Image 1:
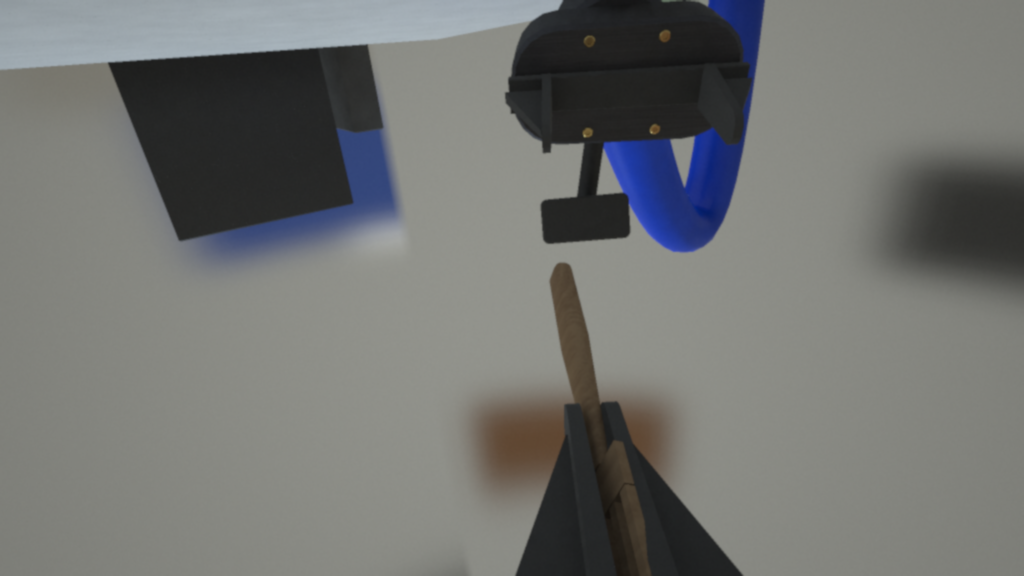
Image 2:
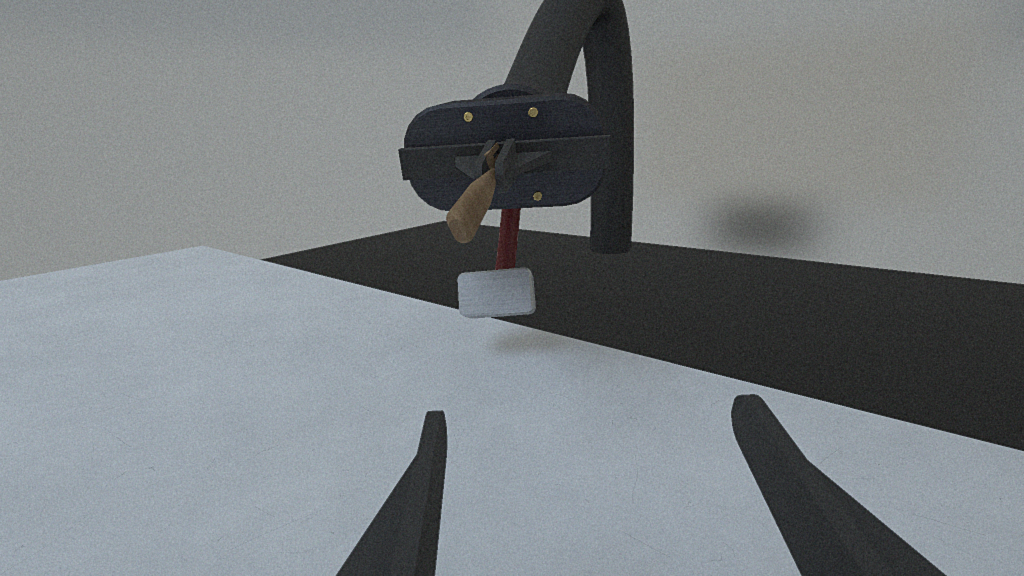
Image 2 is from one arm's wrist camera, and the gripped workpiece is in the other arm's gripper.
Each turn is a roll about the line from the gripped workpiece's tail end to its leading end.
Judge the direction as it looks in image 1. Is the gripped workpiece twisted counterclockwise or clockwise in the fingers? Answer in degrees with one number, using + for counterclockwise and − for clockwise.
-18.8
